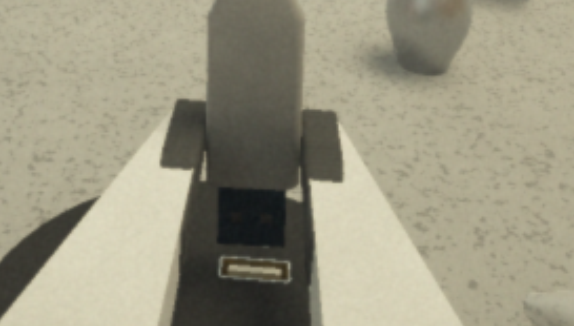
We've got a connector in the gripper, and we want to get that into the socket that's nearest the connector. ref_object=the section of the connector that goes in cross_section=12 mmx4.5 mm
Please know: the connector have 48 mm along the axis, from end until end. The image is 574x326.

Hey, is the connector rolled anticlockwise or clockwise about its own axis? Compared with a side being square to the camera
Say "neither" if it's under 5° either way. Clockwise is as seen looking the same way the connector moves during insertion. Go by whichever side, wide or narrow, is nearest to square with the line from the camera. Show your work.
Across its tip, its midline runs from [217, 236] to [284, 240]
Square to the camera, that would run from [217, 237] to [284, 239]
So it's rolled about 1° clockwise
Answer: neither

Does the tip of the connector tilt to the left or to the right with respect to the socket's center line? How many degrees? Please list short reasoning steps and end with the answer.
Tip at [251, 238]
30 mm back along its center line: [254, 82]
If it were straight, that would be at [260, 84]
The difference has a component of 5.6 px to the left
At about 5.83 px/mm, that's 5.6 / 5.83 = 1.0 mm
Its top leans asin(1.0 / 30) = 2° that way, so its tip points to the right
Answer: Right, 2°

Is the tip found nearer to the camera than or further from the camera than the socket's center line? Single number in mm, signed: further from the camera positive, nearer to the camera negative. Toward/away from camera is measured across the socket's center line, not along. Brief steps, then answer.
Tip at [251, 238], socket at [254, 269]
Gap along the axis ≈ 6.5 mm
Pushed straight in, it lands at [249, 270]
Its miss has a component of 1.5 px nearer to the camera
Scale that way ≈ 3.9 px/mm
Offset = 1.5 / 3.9 = 0.4 mm
Answer: -0.4

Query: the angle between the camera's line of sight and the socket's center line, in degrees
51°

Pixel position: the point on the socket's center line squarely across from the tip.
[256, 237]
